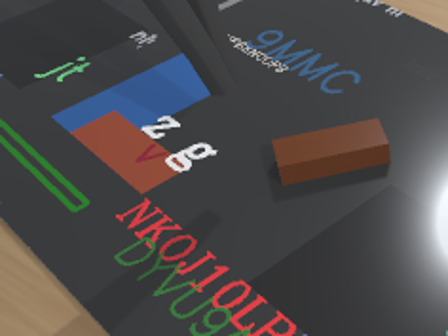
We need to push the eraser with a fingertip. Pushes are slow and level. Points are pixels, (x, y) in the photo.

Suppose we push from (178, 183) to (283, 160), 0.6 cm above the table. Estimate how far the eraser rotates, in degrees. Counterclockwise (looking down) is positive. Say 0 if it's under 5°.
0
